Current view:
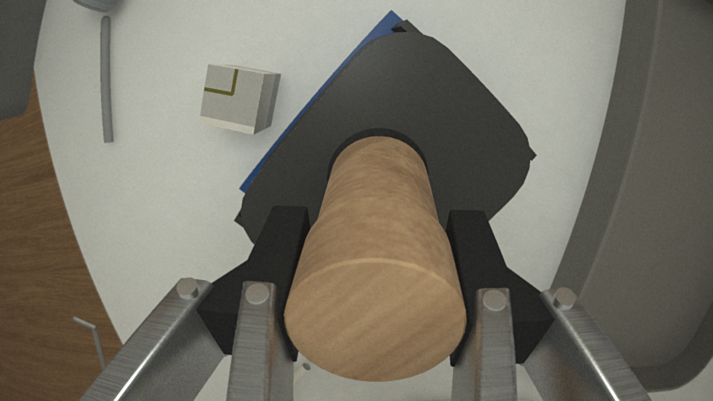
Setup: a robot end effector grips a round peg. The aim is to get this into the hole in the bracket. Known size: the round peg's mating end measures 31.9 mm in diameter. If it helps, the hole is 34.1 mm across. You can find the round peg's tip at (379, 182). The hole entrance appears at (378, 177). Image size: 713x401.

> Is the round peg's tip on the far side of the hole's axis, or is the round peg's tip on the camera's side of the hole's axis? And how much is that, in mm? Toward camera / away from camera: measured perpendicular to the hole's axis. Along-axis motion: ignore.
0 mm

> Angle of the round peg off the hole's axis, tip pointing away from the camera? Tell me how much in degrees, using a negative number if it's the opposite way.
-4

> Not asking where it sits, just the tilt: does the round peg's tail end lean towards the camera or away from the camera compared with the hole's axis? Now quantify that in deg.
away, 4°

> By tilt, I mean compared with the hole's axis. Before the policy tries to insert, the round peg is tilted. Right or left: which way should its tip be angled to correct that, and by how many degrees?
Left, 6 degrees

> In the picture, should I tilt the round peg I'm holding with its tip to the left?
Yes
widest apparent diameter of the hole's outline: 101 px
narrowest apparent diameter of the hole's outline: 94 px
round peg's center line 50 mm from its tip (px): (376, 284)
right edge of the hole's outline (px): (427, 166)
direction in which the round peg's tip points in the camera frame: [0.06, -0.48, 0.88]
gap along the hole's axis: 4 mm
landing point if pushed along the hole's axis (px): (378, 178)
